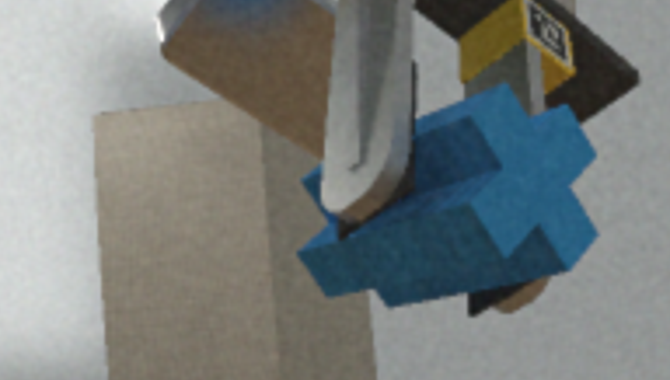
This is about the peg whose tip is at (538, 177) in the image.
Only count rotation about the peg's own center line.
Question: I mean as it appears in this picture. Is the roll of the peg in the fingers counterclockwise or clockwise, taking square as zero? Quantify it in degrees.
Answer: Clockwise, 28 deg
